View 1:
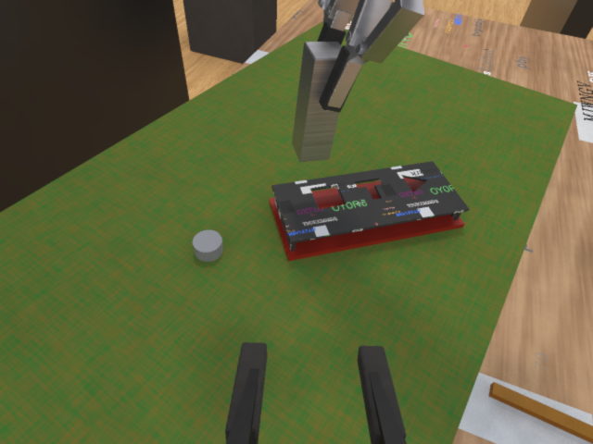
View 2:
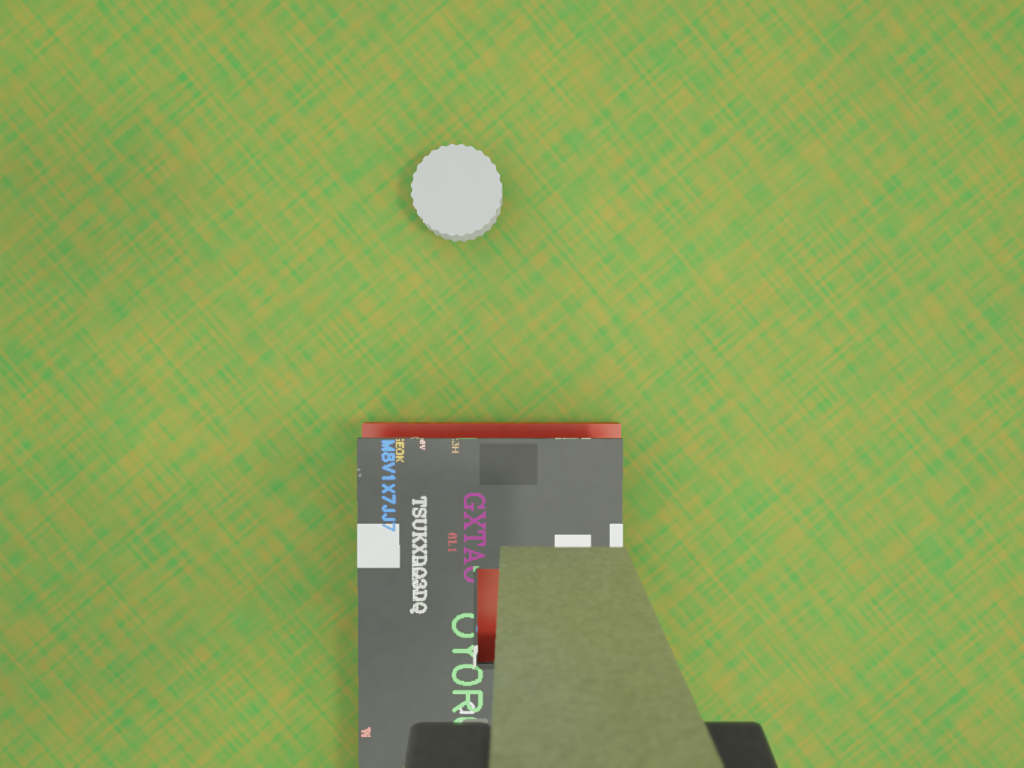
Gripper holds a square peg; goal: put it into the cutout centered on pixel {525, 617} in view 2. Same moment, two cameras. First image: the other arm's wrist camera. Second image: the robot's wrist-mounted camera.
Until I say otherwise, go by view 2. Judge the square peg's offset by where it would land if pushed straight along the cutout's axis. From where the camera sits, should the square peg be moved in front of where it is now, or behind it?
behind
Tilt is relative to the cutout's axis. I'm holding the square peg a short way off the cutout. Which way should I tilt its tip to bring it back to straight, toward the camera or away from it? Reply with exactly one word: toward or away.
away
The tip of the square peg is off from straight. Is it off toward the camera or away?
toward
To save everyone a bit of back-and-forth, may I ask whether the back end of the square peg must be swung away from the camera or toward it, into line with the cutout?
Toward
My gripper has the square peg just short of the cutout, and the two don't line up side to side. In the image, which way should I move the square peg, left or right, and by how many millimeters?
Left, 8 mm
